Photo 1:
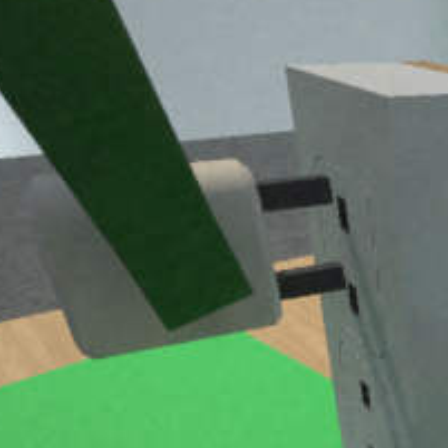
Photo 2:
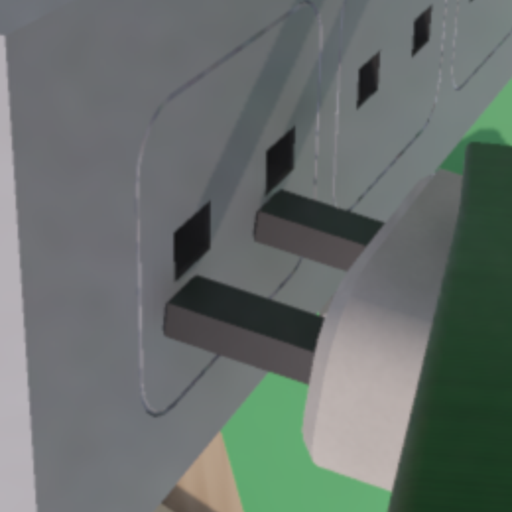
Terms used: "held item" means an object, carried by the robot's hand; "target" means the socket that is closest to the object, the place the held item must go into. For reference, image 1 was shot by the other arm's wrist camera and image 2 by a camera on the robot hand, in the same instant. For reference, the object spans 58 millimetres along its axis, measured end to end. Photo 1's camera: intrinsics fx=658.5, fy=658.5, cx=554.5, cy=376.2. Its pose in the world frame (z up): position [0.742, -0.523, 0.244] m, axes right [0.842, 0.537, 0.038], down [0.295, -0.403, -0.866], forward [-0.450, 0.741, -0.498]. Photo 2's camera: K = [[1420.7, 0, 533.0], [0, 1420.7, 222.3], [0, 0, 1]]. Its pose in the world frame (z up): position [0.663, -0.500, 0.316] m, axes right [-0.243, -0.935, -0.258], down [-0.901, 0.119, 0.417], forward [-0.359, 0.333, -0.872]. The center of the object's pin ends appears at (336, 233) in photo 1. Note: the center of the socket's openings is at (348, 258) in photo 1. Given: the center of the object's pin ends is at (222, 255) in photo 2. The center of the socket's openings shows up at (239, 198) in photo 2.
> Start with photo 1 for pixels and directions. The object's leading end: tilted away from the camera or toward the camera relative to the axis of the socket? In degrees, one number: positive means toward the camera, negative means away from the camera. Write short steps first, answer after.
If it were straight, the object would be seen about 72° from end-on
It's seen about 79° from end-on
Its back end leans 79 - 72 = 7° away from the camera, so its leading end points toward the camera
Answer: +7

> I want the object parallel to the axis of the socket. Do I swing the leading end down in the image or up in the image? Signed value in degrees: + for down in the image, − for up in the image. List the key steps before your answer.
Leading end at (336, 233)
50 mm back along its center line: (100, 266)
If it were straight, that would be at (100, 270)
The difference has a component of 5.0 px up in the image
At about 4.98 px/mm, that's 5.0 / 4.98 = 1.0 mm
Its back end leans asin(1.0 / 50) = 1° that way, so its leading end points down in the image
Answer: -1

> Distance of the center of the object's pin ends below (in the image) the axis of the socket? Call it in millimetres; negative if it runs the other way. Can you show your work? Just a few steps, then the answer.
Leading end at (336, 233), socket at (348, 258)
Gap along the axis ≈ 0.6 mm
Pushed straight in, it lands at (339, 233)
Its miss has a component of 26.8 px up in the image
Scale that way ≈ 4.17 px/mm
Offset = 26.8 / 4.17 = 6.4 mm
Answer: -6.4

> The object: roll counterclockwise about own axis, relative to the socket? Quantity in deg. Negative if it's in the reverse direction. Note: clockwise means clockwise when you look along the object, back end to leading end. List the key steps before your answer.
Across its leading end, its midline runs from (328, 175) to (344, 286)
Matched to the socket, that would run from (328, 175) to (344, 286)
So it's rolled about 0°
Answer: 0

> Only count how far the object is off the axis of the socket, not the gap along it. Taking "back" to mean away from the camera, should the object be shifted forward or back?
forward

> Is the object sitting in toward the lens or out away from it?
out
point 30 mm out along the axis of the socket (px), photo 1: (218, 282)
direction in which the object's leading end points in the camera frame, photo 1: [0.87, -0.24, 0.44]
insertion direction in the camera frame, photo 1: [0.80, -0.27, 0.53]
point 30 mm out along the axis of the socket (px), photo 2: (499, 256)
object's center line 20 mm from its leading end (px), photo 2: (395, 312)
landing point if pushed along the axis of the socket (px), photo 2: (217, 254)

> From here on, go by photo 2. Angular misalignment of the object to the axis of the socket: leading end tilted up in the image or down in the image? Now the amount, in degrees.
up, 5°

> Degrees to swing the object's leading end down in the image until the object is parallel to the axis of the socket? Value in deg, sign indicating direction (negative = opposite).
+5
